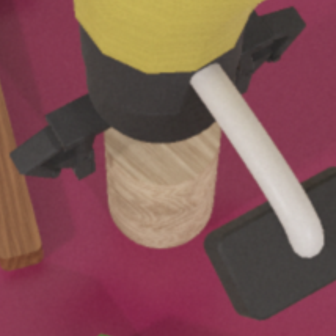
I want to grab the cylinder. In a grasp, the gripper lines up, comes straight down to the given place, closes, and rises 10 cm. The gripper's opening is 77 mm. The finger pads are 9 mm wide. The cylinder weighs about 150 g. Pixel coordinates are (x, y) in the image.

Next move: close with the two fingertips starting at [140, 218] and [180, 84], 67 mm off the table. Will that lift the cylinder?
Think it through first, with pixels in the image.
Way in: clear.
The fingers overlap it by 27 mm from their tips.
Width at the pads: 57 mm
Once gripped, the pads press on it head-on.
Weight: about 150 g
Center of mass: [161, 166], 1 mm horizontally from the middle of where it's gripped
The pads can hold that.
Answer: Yes.
